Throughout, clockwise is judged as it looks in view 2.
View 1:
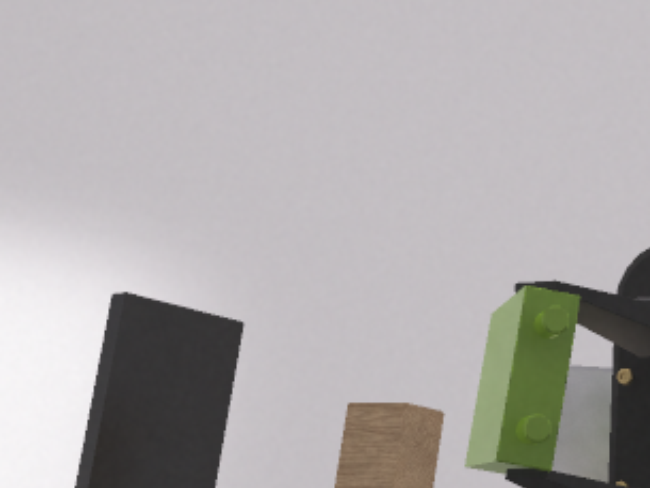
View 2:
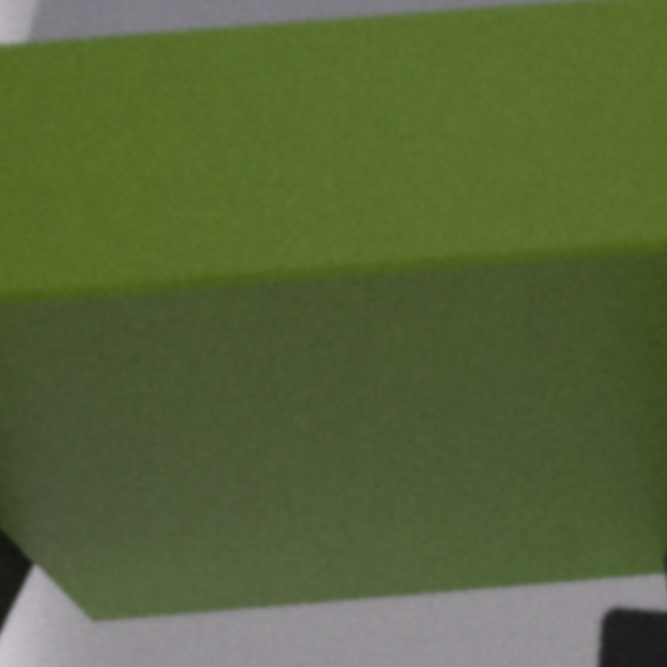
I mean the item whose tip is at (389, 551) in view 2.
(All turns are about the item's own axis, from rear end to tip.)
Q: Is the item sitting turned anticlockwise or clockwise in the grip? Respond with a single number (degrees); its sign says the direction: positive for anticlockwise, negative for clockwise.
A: 6.4
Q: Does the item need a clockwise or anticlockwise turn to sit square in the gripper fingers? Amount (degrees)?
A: 6.4° clockwise
